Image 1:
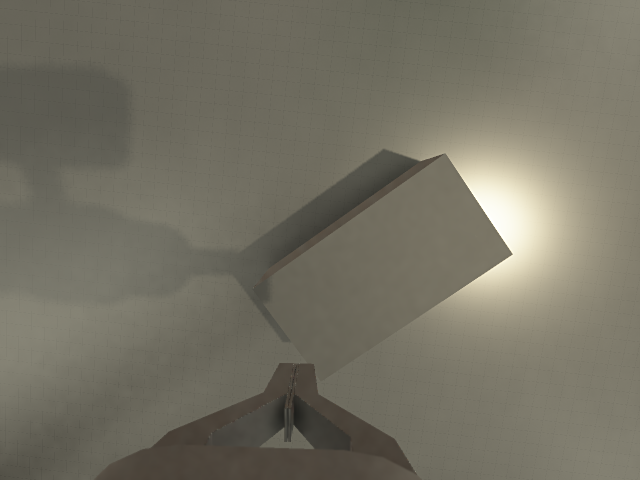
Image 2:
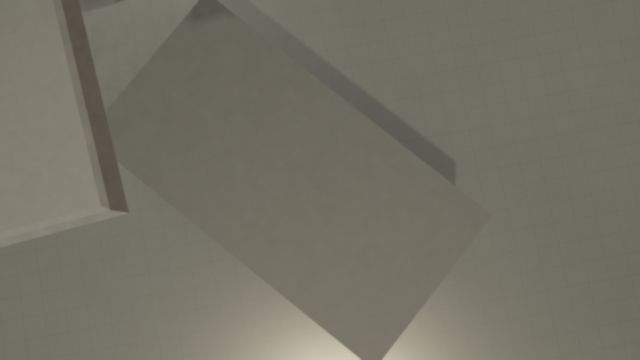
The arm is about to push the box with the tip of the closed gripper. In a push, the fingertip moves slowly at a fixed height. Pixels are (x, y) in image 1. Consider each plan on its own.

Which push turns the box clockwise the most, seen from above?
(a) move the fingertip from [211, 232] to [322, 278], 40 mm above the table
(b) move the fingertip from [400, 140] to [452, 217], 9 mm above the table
(b)

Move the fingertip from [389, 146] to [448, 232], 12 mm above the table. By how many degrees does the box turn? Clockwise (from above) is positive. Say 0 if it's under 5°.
36

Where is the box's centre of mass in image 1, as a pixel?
[374, 262]
